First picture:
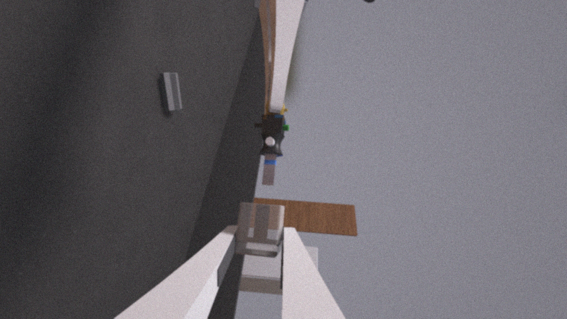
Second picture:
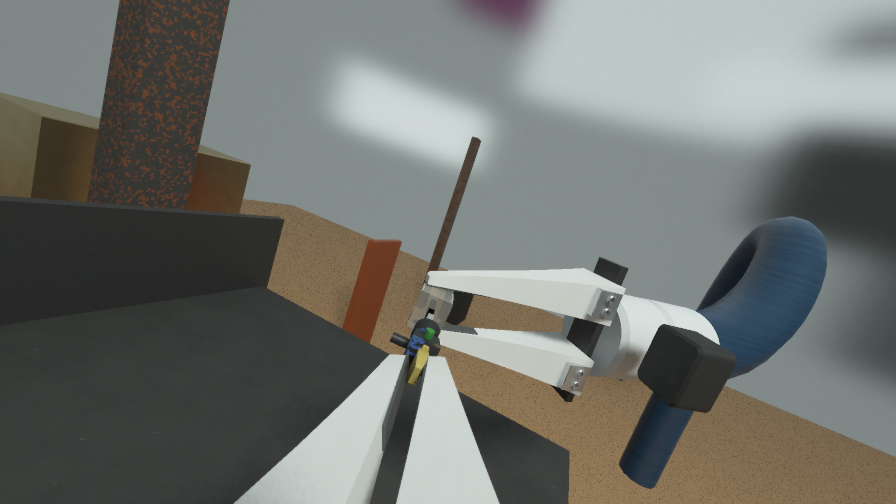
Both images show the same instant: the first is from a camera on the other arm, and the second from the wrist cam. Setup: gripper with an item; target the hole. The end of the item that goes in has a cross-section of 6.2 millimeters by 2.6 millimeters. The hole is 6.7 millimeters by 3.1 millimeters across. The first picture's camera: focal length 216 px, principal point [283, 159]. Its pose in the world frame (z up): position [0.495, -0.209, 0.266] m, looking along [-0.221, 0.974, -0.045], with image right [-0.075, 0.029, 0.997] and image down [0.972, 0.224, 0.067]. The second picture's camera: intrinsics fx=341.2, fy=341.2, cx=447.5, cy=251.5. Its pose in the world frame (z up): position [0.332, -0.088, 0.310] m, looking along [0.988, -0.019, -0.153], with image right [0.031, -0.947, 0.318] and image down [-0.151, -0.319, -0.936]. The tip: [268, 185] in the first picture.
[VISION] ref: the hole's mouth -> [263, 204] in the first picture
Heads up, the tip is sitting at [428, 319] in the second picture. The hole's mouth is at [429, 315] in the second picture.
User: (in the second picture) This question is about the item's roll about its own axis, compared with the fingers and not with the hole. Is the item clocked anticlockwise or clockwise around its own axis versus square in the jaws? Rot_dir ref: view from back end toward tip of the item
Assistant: Clockwise
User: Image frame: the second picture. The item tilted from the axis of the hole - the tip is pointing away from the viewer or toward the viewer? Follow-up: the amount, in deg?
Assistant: 0°
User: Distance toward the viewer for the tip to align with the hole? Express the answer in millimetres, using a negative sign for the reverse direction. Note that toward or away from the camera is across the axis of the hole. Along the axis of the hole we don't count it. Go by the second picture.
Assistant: -1.5
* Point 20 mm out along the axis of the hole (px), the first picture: [267, 167]
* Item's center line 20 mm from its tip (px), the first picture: [271, 149]
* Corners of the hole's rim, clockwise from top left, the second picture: [429, 308], [434, 310], [429, 322], [423, 319]
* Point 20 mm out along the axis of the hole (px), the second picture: [425, 330]
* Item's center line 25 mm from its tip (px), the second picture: [423, 341]
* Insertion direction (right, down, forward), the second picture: [0.03, -0.15, 0.99]
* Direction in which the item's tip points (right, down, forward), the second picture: [0.03, -0.15, 0.99]
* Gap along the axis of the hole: 10.3 mm
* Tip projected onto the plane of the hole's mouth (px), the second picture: [430, 312]
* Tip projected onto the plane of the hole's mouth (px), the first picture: [266, 204]
